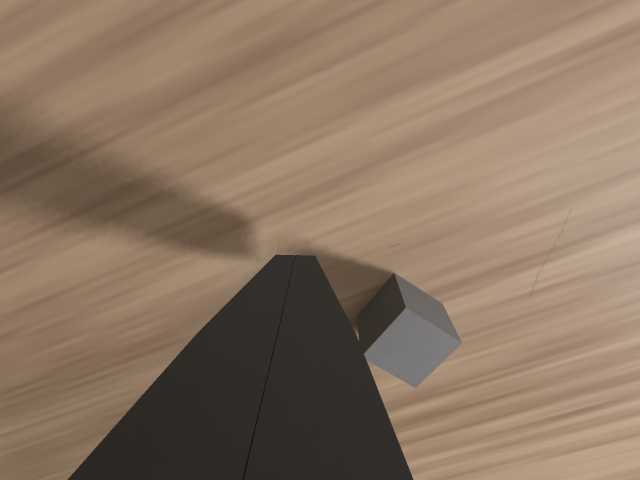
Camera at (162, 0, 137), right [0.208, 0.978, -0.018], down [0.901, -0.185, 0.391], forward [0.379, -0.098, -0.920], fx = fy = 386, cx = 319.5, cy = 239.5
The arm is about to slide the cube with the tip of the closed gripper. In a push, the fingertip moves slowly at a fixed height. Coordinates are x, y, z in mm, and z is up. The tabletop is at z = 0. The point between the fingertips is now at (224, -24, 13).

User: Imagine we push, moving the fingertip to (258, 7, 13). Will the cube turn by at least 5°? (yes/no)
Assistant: yes

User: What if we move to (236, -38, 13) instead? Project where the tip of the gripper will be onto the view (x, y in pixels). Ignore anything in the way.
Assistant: (268, 308)

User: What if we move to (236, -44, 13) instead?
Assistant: (251, 310)
